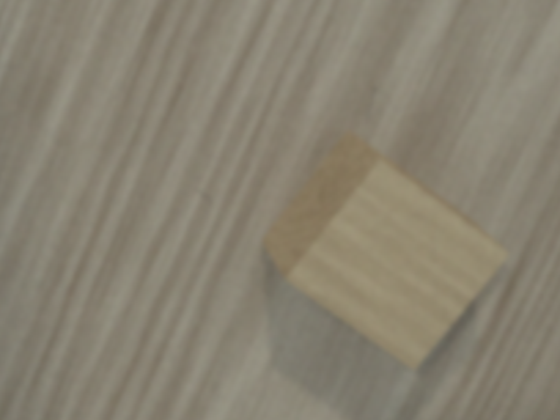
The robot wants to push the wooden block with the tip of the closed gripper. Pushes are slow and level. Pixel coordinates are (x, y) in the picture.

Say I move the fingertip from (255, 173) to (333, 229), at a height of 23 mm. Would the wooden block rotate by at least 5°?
No.
